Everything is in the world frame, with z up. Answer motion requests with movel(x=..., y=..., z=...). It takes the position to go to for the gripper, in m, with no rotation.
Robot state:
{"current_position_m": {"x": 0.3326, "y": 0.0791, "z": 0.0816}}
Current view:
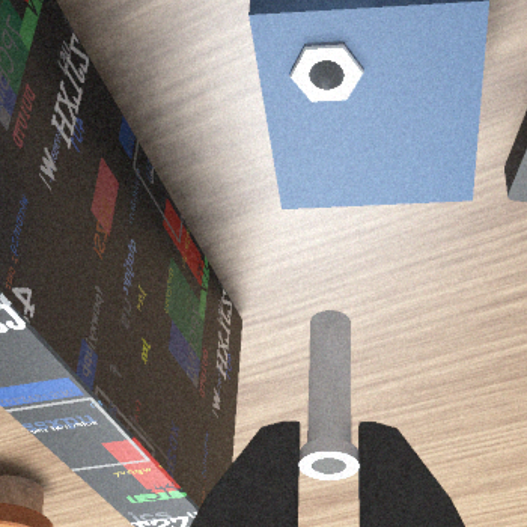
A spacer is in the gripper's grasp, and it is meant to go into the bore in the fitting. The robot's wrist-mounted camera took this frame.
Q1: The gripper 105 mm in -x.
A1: movel(x=0.2276, y=0.0791, z=0.0816)
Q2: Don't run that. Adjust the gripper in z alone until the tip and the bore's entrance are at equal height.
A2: movel(x=0.3326, y=0.0791, z=0.0224)
